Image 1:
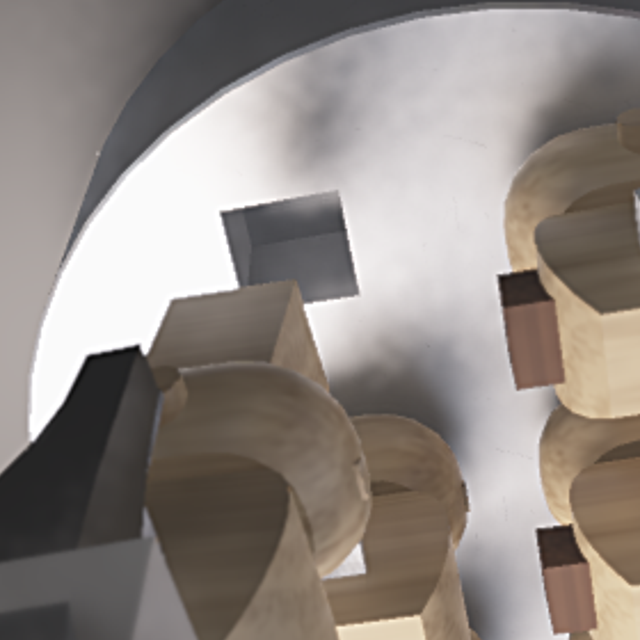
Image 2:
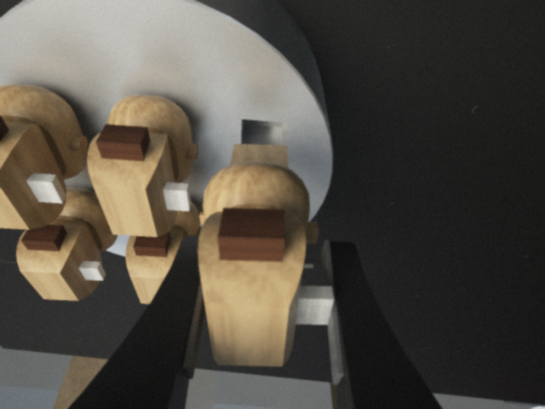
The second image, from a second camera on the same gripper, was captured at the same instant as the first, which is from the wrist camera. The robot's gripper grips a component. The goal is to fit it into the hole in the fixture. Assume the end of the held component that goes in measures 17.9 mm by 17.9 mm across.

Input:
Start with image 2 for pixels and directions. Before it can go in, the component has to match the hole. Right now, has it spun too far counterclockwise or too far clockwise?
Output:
counterclockwise
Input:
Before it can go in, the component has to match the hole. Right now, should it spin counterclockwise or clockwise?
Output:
clockwise
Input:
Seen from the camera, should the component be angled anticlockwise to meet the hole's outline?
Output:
No
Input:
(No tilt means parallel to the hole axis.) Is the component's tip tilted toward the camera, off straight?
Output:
No.
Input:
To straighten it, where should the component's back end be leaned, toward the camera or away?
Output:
It should be leaned away from the camera.
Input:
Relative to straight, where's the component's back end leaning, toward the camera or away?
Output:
It's leaning toward the camera.
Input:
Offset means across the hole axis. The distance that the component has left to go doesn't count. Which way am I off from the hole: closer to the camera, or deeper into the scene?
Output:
Closer to the camera.
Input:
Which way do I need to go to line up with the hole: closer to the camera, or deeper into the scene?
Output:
Deeper into the scene.
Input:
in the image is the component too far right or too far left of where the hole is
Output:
too far left
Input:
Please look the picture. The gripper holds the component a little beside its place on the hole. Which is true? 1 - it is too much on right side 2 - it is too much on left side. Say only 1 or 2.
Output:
2
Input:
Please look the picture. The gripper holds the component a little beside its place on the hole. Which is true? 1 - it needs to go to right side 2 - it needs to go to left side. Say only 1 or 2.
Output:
1
